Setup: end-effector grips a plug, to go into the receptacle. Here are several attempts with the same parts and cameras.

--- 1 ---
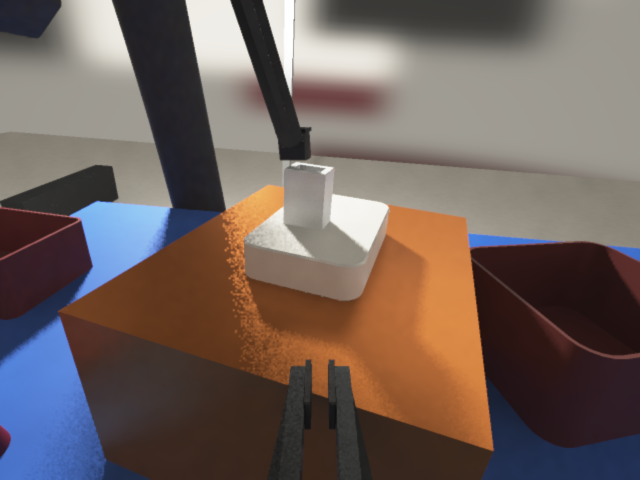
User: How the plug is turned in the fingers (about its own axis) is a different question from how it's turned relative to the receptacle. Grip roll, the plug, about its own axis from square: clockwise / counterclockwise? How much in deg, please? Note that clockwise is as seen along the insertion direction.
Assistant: clockwise, 23°

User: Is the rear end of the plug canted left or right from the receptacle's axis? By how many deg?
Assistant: left, 7°

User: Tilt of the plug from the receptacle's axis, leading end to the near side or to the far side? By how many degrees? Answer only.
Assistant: near side, 3°

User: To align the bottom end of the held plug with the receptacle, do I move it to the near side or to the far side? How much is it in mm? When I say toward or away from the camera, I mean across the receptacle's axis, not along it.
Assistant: near side, 2.7 mm

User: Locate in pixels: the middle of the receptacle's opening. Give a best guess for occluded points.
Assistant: (309, 167)

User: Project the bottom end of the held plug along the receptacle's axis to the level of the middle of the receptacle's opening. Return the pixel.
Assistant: (295, 165)

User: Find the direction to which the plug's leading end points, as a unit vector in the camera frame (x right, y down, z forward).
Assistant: [0.06, 0.92, 0.39]

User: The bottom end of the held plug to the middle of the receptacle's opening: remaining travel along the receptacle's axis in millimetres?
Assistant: 3.6 mm

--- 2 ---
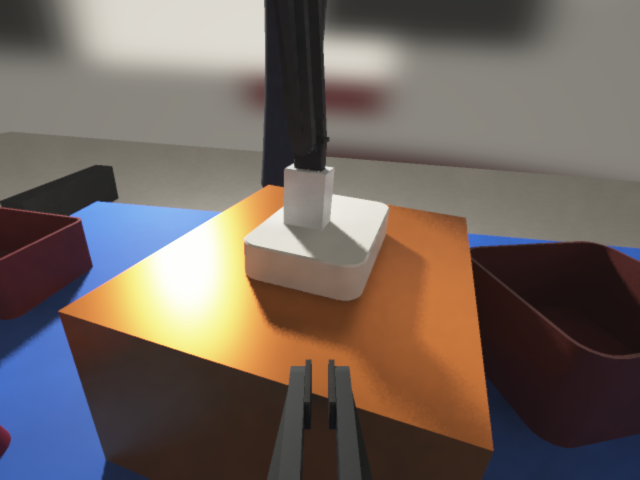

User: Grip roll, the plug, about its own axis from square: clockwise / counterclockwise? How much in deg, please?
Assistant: 0°

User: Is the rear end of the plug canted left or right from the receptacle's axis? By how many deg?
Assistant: 0°

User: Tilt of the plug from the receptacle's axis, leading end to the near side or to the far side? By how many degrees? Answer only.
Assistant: 0°

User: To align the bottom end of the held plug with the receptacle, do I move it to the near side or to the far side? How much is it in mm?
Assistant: far side, 0.1 mm

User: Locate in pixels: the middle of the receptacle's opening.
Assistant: (309, 167)

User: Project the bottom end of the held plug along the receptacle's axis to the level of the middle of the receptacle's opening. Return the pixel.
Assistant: (309, 168)

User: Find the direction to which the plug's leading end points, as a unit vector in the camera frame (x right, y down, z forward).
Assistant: [-0.06, 0.90, 0.44]

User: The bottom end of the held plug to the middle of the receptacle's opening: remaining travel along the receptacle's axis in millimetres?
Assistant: 0.4 mm

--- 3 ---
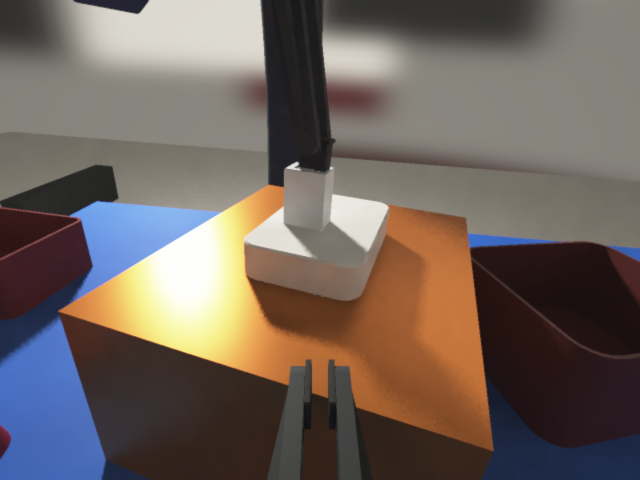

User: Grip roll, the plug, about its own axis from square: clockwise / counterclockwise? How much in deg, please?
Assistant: clockwise, 3°

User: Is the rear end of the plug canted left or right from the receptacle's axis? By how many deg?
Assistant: right, 3°

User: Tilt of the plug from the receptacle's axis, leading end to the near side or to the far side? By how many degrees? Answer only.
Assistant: near side, 1°

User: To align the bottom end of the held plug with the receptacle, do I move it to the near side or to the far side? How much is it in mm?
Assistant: far side, 1.5 mm

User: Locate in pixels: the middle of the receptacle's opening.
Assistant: (309, 167)

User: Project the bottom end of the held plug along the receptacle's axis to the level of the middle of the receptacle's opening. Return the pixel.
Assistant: (314, 168)

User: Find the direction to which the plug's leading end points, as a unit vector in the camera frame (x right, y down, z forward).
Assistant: [-0.11, 0.90, 0.42]

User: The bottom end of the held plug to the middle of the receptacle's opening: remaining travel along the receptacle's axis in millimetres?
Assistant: 0.5 mm

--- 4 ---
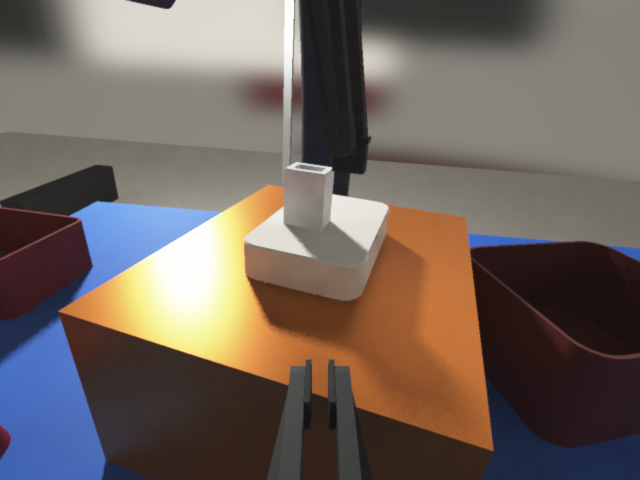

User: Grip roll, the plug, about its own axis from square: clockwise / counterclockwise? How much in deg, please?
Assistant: counterclockwise, 8°

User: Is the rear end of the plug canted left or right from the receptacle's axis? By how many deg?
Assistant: left, 2°

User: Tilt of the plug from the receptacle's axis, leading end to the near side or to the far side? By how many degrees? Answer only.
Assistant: near side, 1°

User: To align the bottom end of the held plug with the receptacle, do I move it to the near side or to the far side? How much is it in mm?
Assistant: far side, 19.9 mm

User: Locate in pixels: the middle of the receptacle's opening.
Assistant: (309, 167)

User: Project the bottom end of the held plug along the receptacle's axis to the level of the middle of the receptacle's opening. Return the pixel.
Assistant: (348, 181)

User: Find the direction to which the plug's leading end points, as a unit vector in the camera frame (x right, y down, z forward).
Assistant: [-0.03, 0.90, 0.43]

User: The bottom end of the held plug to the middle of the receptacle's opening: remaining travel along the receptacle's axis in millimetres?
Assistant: 5.1 mm

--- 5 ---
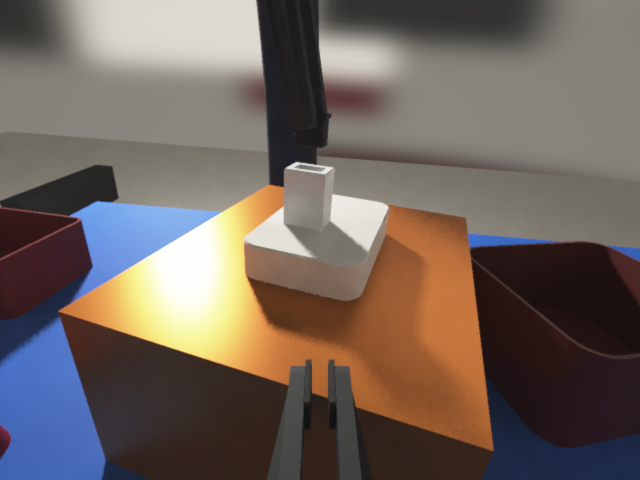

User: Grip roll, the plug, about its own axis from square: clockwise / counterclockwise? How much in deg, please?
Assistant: 0°

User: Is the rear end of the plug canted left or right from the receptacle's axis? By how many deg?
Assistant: 0°

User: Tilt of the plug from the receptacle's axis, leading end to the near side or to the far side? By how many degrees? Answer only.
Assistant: 0°

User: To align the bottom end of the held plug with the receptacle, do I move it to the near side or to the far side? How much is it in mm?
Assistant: 0.0 mm

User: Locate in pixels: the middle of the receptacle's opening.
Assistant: (309, 167)

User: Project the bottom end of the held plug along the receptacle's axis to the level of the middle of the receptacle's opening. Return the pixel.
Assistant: (309, 167)

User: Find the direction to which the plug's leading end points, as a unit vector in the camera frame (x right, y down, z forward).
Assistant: [-0.06, 0.90, 0.44]

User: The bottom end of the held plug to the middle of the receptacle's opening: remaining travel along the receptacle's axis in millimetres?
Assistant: 11.9 mm

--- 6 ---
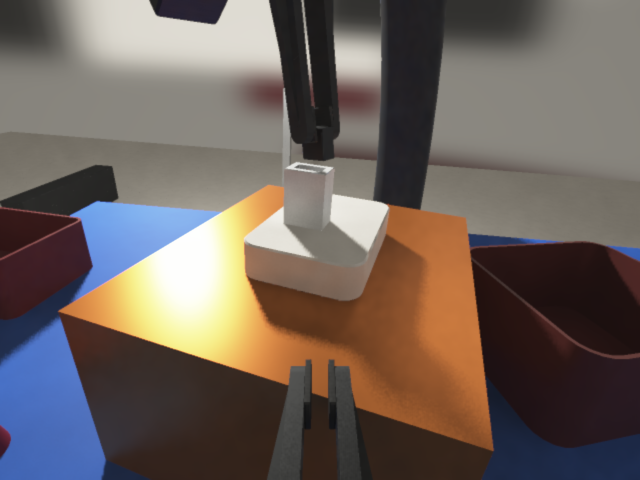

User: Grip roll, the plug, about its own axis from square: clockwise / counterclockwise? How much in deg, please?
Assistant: 0°

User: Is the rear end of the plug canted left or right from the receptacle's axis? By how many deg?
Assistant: left, 8°

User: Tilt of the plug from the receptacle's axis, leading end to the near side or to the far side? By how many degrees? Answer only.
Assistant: near side, 3°

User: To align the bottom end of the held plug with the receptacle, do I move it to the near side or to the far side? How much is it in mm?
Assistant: far side, 2.7 mm

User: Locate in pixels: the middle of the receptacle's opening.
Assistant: (309, 167)

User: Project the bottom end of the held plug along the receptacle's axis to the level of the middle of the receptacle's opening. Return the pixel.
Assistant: (318, 169)

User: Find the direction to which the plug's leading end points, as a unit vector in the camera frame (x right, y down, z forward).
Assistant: [0.08, 0.92, 0.39]

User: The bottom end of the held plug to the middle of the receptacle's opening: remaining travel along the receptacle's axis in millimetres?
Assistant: 5.7 mm

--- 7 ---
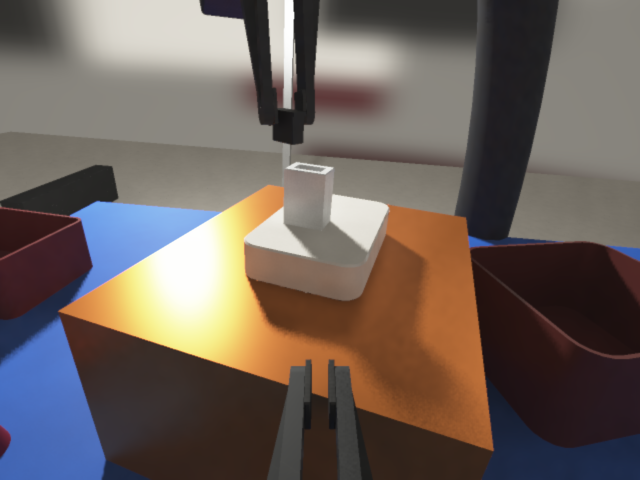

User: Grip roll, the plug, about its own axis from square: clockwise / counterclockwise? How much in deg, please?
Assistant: counterclockwise, 26°

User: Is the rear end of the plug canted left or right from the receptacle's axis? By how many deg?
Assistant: 0°

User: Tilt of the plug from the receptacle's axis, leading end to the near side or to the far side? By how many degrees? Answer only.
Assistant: 0°

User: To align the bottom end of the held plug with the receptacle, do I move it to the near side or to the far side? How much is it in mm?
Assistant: near side, 4.4 mm

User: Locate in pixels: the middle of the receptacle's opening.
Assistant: (309, 167)

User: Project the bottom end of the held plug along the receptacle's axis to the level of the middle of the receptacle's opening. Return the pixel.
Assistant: (287, 164)

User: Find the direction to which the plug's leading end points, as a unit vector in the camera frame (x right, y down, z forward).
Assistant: [-0.06, 0.90, 0.44]

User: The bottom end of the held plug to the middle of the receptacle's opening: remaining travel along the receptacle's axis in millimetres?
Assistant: 11.9 mm

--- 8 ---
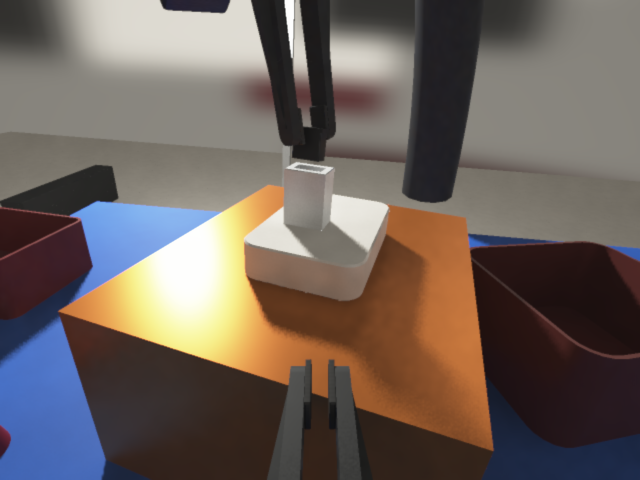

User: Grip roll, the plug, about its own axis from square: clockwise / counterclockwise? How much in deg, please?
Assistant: counterclockwise, 27°

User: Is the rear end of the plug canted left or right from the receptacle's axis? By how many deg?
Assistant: right, 2°

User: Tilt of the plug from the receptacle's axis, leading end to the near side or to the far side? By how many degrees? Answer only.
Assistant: near side, 7°

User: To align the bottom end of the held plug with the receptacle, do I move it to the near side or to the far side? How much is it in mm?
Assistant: far side, 4.3 mm

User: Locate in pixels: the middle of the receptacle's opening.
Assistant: (309, 167)

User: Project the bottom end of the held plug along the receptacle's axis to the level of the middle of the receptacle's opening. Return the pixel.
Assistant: (307, 169)

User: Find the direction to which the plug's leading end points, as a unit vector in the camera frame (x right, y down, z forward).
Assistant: [-0.10, 0.94, 0.32]

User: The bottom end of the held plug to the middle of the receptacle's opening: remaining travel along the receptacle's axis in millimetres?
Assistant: 5.4 mm
